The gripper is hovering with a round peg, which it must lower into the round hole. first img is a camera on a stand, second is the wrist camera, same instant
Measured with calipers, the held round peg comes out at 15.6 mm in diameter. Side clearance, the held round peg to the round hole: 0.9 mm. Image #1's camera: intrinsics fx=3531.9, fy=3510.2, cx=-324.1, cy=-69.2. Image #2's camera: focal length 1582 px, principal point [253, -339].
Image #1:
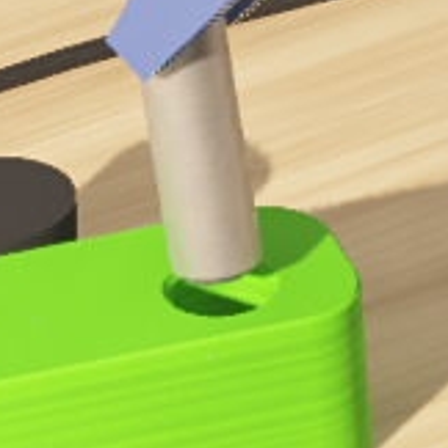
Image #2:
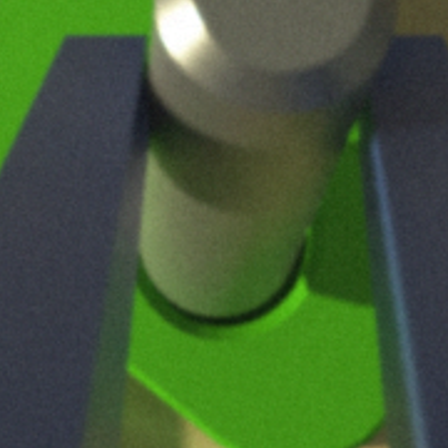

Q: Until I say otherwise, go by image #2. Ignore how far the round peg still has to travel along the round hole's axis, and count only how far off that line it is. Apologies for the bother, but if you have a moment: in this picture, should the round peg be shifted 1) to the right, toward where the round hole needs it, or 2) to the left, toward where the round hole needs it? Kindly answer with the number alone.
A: 1
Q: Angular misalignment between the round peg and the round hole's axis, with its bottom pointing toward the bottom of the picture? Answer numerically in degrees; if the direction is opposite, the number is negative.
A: +9
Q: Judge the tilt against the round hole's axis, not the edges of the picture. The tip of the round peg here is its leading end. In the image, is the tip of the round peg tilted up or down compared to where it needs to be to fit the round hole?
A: down
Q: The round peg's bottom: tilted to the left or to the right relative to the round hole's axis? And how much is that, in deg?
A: Left, 4°
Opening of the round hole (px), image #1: [220, 285]
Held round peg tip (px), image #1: [218, 271]
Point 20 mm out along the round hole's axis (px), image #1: [211, 184]
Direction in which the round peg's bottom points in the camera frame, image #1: [0.19, 0.95, 0.26]
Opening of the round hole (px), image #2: [224, 233]
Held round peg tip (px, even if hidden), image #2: [217, 236]
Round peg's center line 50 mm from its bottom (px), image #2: [257, 71]
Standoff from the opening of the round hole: 3.3 mm
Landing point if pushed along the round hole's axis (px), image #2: [218, 238]
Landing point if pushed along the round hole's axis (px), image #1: [220, 288]
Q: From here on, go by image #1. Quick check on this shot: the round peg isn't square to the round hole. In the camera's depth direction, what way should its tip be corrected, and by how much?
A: Away from the camera, 9°
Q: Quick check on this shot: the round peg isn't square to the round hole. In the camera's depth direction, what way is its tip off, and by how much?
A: Toward the camera, 9°
